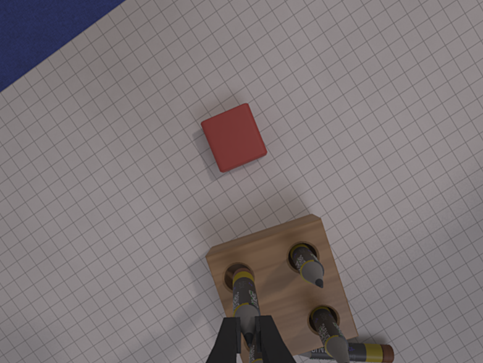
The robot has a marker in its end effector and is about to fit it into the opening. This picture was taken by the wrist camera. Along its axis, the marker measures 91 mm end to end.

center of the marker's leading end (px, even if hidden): (243, 277)
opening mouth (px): (238, 278)
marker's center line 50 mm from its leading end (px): (245, 305)
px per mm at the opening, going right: 1.5
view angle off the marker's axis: 17°
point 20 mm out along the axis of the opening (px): (236, 287)
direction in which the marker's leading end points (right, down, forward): [-0.03, -0.12, 0.99]
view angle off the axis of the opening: 16°
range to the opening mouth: 23.4 cm
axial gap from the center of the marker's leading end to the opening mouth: 3 mm
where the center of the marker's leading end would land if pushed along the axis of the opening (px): (243, 276)
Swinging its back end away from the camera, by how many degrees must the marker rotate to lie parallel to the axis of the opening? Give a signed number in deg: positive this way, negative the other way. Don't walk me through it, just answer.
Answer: -1
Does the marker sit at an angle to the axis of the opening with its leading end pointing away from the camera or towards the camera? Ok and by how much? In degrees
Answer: towards, 1°
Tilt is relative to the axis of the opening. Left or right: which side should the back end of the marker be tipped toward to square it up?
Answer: Left
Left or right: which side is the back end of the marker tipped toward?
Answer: Right
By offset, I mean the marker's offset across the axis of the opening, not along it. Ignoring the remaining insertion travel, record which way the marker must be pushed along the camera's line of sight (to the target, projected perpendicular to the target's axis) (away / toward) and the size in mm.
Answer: Away, 2 mm
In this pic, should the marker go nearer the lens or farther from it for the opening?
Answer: Farther
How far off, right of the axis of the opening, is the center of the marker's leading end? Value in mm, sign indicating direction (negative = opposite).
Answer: 3
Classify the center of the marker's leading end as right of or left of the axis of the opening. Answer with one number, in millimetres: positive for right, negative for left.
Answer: 3
